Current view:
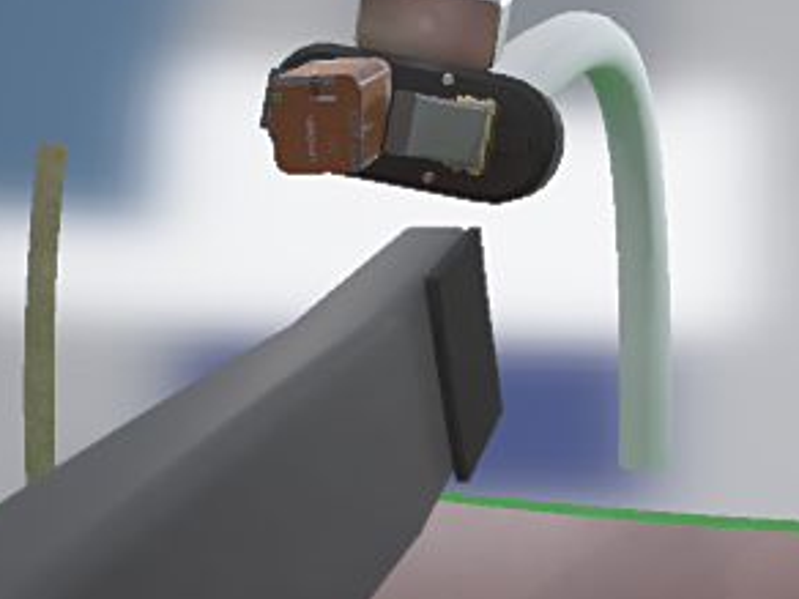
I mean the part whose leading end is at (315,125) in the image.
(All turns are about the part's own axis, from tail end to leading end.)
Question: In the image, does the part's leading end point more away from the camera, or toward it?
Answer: toward

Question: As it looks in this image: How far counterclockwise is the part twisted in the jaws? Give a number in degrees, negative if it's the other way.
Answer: +11

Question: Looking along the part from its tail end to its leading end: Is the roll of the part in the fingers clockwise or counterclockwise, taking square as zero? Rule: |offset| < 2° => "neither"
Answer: clockwise
